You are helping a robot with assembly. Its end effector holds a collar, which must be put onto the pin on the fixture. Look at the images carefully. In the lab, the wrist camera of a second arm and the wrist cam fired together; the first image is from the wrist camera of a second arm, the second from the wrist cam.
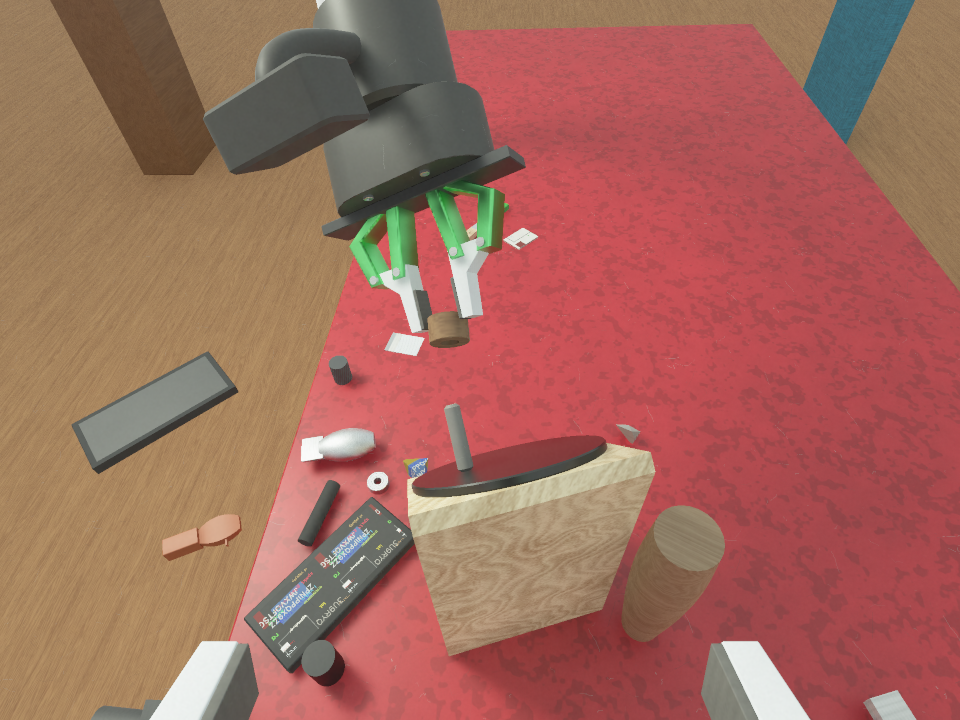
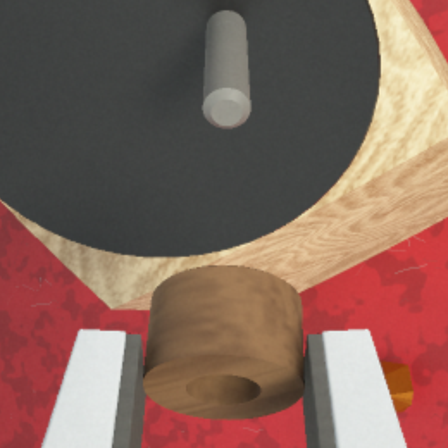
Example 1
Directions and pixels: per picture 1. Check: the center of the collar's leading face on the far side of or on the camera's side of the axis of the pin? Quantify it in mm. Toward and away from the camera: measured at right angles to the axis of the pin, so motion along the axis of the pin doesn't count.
far side, 11 mm

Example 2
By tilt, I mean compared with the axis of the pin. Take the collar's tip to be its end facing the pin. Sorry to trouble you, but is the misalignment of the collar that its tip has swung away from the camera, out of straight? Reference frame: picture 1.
No

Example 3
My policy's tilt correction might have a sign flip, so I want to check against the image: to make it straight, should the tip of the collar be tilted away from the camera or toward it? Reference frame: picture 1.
The tip should be tilted away from the camera.

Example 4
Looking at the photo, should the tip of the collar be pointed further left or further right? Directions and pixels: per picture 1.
It should be pointed further right.

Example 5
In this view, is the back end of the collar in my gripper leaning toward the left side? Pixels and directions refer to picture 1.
No
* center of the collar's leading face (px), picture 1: (449, 342)
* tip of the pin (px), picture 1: (451, 404)
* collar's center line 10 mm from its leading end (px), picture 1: (448, 324)
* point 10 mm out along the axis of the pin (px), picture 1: (446, 384)
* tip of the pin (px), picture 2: (226, 112)
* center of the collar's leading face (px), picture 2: (226, 304)
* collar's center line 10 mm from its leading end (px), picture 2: (224, 367)
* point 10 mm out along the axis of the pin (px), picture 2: (226, 147)
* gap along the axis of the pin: 31 mm
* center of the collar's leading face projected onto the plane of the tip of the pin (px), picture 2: (226, 176)
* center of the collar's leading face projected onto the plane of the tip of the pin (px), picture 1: (463, 401)

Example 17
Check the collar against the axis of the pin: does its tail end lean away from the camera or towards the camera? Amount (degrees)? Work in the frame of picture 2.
away, 13 deg

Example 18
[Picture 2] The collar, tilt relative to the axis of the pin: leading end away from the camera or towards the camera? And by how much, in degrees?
towards, 13 deg
